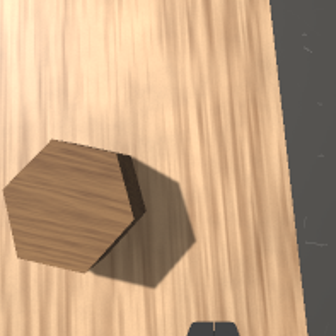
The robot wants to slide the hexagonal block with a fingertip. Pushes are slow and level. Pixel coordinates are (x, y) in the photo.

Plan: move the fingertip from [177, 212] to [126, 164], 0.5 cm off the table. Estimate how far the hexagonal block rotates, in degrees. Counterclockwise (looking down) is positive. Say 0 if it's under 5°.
27
